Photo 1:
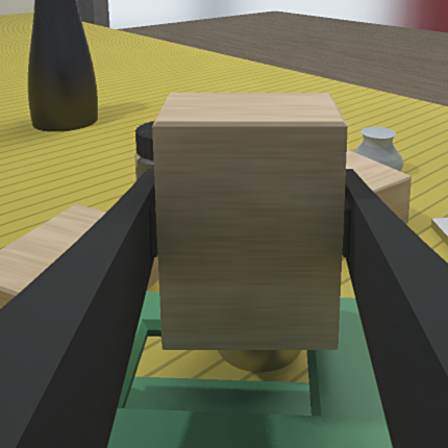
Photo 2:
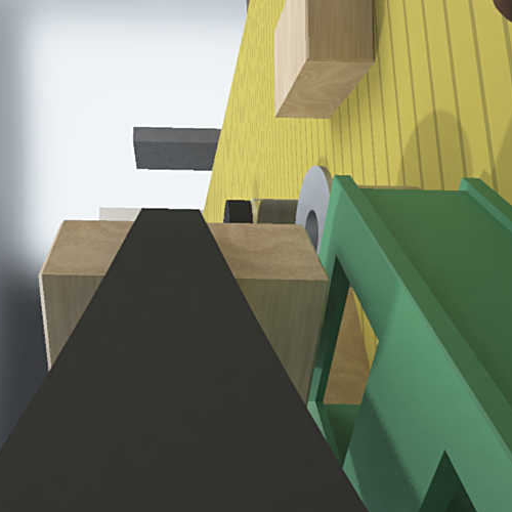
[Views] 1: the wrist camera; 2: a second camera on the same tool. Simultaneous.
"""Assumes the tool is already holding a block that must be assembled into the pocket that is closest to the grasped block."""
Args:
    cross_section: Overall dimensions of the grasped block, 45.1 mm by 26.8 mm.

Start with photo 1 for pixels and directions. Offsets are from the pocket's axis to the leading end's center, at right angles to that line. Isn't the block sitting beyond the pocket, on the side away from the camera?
Yes
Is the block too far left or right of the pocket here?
right
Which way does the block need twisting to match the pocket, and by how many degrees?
Clockwise, 3°
